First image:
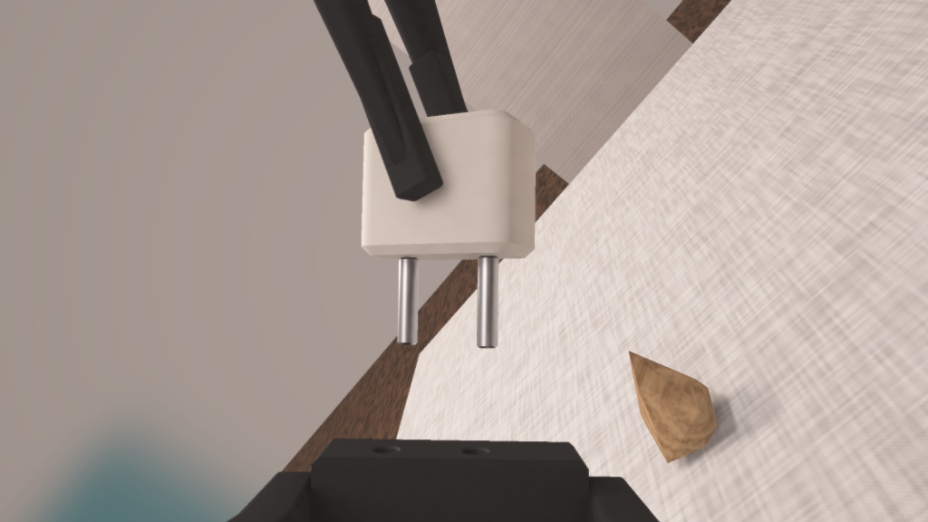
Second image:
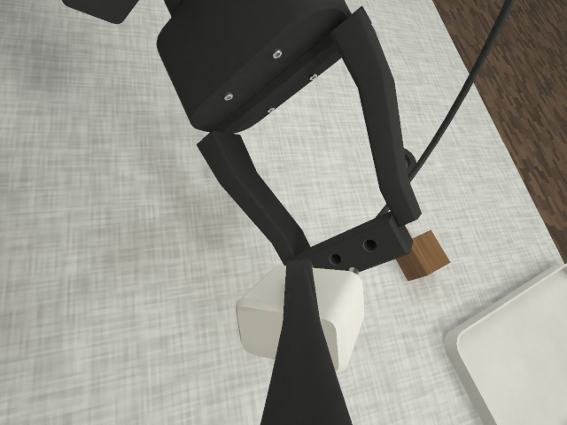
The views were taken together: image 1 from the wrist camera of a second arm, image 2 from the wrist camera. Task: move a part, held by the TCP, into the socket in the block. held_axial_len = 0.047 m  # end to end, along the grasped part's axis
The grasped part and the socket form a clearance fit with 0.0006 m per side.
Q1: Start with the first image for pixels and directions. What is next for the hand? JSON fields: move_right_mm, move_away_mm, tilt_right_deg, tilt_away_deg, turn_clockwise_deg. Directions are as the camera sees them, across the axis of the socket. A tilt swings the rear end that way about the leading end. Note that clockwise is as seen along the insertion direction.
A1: {"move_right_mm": -3.0, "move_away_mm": 1.5, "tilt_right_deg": 0, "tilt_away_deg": -3, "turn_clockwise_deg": -26}
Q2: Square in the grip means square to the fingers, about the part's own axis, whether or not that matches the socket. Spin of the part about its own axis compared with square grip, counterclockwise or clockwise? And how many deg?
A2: Counterclockwise, 2°
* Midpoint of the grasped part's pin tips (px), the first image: (445, 346)
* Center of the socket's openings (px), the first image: (430, 450)
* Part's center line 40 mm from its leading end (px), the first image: (449, 159)
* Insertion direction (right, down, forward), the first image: [-0.02, 1.00, -0.02]
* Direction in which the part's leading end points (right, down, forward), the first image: [-0.02, 1.00, -0.07]
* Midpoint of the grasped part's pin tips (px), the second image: (331, 269)
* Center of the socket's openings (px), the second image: (352, 252)
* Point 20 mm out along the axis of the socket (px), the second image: (340, 268)
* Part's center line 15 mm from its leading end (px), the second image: (320, 286)
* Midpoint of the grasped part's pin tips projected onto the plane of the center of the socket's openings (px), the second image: (345, 252)
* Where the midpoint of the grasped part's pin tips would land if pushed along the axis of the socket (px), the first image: (444, 452)
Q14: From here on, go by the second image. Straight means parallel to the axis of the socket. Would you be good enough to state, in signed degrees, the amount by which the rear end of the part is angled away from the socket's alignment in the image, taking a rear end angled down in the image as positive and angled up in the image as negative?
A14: +2°
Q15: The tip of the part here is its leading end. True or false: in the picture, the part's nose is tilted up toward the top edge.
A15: True
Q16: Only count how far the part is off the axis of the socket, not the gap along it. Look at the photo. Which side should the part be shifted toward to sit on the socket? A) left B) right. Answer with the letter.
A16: B
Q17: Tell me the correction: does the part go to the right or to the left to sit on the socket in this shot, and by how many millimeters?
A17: To the right, 3.4 millimeters
